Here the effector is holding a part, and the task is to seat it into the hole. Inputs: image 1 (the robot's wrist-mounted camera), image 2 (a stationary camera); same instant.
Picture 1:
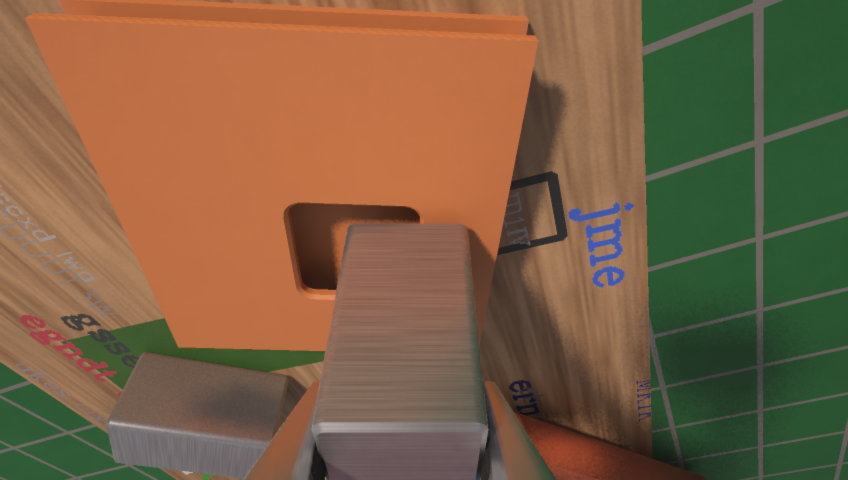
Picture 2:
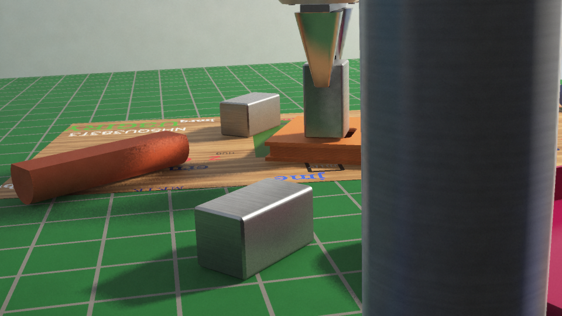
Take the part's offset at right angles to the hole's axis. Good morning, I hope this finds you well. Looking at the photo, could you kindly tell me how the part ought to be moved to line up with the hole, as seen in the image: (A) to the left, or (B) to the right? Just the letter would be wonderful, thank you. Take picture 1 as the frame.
A
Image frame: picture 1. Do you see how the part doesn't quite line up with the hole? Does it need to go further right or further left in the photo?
It needs to go further left.
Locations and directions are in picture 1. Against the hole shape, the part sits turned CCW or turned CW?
CCW
